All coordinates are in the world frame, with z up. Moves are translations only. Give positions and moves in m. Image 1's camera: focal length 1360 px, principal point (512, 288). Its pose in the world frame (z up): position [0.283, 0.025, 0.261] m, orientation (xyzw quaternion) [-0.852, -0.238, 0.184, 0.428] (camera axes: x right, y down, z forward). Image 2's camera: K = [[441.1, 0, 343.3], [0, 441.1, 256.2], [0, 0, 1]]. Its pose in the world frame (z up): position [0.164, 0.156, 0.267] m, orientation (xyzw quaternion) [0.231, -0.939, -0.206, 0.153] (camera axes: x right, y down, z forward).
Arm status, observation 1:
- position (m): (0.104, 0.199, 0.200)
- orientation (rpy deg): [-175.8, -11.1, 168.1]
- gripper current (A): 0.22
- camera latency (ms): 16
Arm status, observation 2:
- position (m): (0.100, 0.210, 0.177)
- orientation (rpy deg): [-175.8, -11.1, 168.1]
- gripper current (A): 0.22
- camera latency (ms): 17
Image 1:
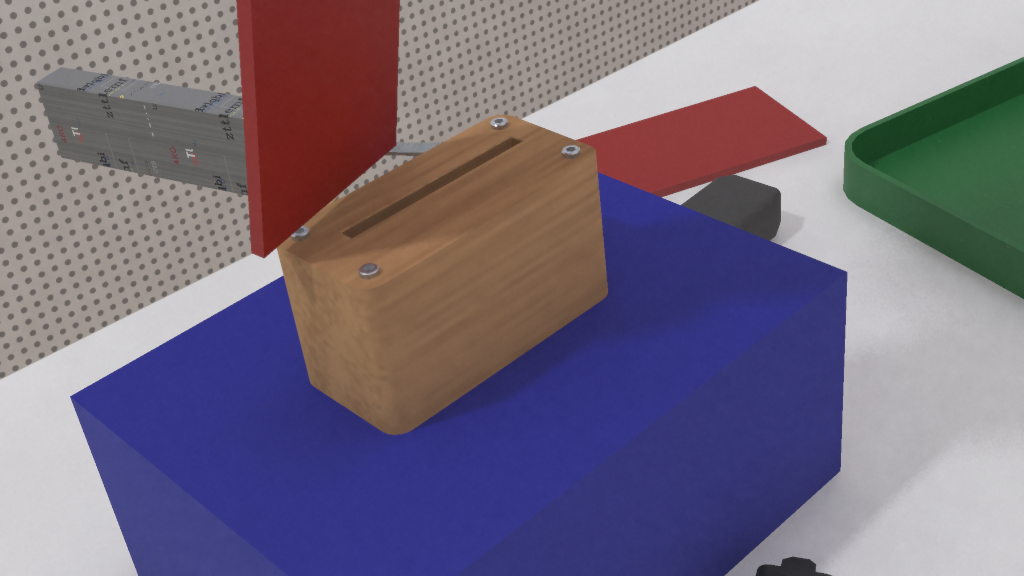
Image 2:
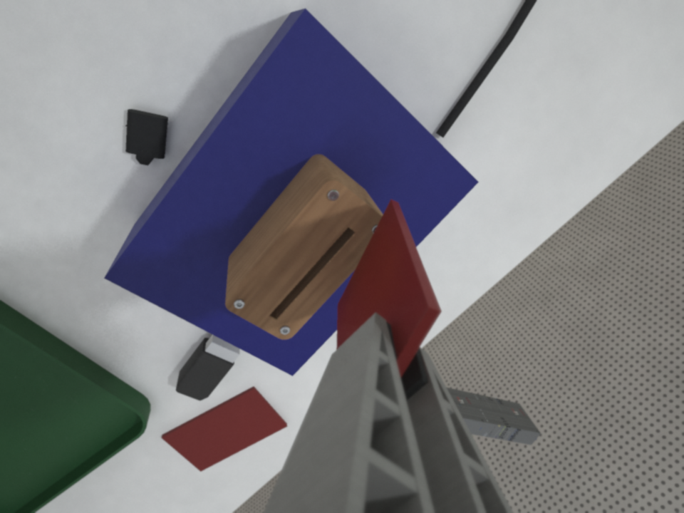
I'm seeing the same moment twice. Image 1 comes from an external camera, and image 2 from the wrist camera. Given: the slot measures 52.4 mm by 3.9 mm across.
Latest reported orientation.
[-175.8, -11.1, 168.1]
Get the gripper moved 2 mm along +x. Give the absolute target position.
(0.102, 0.210, 0.177)
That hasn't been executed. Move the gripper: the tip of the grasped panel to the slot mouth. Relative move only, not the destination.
(0.015, 0.019, -0.004)
